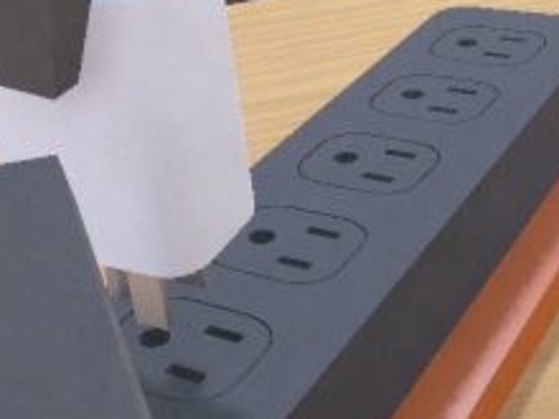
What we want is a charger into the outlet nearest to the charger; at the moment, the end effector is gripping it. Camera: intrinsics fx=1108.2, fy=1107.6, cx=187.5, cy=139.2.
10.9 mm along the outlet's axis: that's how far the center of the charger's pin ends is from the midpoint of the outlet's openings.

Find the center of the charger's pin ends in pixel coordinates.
(150, 298)
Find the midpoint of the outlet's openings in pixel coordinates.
(181, 345)
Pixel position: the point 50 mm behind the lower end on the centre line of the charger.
(96, 35)
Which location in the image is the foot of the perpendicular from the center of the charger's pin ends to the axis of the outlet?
(174, 295)
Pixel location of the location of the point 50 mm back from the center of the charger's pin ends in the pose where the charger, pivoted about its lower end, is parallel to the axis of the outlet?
(113, 30)
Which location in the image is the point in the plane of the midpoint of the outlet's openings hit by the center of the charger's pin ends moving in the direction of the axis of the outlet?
(157, 349)
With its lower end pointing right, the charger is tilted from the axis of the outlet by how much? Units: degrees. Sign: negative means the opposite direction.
3
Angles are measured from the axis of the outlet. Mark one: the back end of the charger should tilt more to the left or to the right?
right
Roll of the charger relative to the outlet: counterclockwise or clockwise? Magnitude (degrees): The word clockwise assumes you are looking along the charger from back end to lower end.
Counterclockwise, 2°
